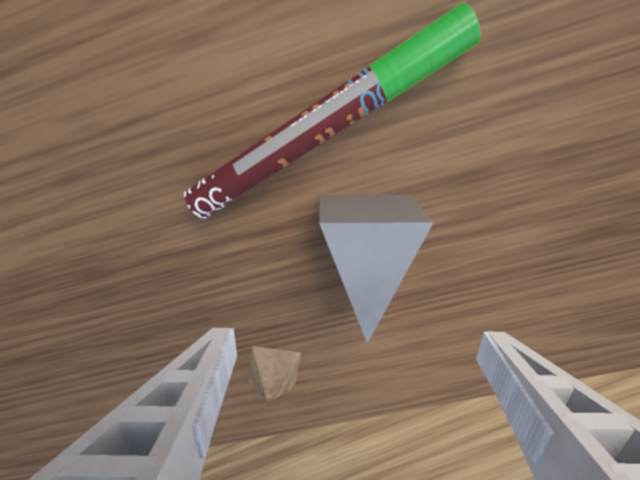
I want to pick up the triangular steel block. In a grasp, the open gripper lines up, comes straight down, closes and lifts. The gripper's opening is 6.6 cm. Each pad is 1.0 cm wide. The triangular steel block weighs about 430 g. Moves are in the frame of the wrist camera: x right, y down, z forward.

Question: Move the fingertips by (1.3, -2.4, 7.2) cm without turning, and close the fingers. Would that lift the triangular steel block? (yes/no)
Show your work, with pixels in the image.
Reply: Open fingertips: (300, 246) and (435, 248)
Their height above the table: 1.7 cm
Way in: clear.
The fingers overlap it by 2.1 cm from their tips.
Width at the pads: 3.4 cm
Once gripped, the pads press on it about 20° from head-on.
Weight: about 430 g
Center of mass: (367, 248), 0.0 cm horizontally from the middle of where it's gripped
The pads can hold that.
Answer: yes

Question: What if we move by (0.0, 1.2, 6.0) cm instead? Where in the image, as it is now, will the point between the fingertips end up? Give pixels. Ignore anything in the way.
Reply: (342, 327)

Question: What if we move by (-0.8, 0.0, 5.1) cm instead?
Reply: (325, 306)

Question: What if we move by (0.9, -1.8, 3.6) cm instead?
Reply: (370, 267)

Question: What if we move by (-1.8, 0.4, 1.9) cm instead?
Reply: (296, 337)
